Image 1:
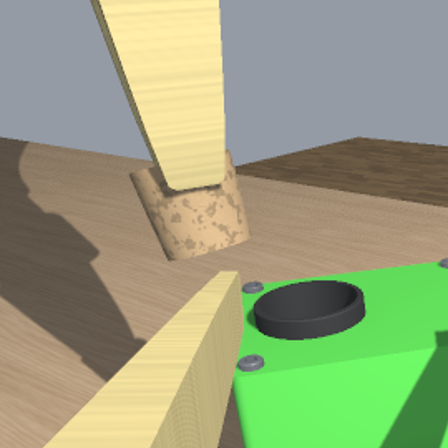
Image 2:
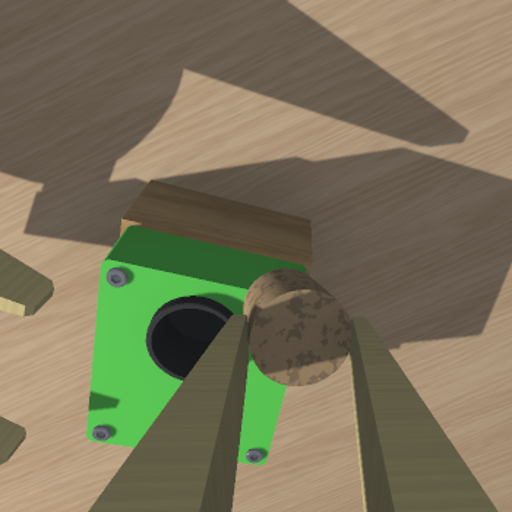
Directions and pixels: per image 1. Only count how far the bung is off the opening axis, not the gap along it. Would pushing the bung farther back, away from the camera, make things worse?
Yes
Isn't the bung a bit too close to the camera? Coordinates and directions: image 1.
No
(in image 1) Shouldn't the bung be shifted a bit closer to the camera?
Yes
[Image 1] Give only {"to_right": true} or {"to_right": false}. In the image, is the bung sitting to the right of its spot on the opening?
{"to_right": false}
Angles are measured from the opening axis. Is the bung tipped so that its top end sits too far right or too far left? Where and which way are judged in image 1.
left
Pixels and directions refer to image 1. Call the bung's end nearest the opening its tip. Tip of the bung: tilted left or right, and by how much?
Right by 9°
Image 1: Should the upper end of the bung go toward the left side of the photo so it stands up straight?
No
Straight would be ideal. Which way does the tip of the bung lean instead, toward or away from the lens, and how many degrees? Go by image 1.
Toward the lens, 11°
